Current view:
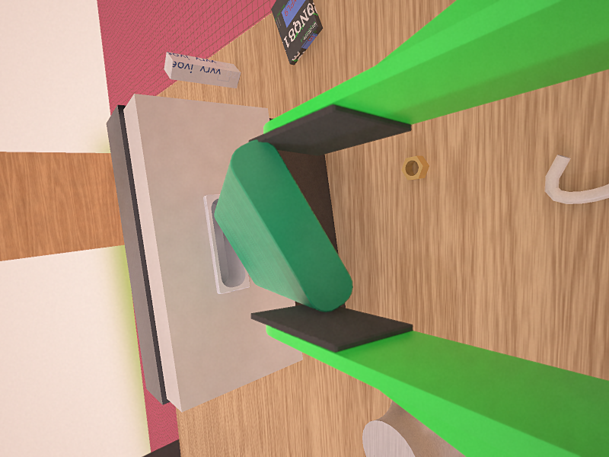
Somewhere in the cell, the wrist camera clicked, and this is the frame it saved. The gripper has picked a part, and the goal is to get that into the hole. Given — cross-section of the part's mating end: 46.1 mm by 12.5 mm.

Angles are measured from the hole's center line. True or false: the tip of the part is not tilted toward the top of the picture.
True
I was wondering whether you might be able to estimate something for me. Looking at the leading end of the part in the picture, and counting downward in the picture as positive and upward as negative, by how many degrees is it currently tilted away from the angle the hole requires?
+2°
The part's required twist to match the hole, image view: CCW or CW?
CW
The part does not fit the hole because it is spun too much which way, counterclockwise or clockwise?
counterclockwise
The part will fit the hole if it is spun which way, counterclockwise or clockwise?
clockwise
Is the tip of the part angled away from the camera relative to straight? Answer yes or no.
yes
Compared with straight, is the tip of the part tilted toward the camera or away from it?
The tip is tilted 22° away from the camera.
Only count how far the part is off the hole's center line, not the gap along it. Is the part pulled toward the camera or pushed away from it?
pushed
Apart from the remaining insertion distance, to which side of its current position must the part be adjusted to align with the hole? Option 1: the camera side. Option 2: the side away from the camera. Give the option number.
1
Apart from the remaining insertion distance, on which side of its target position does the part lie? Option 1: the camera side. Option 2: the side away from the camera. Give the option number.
2
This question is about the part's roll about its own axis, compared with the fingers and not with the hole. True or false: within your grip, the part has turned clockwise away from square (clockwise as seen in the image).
False
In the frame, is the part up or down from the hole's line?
It's down from the line in the frame.
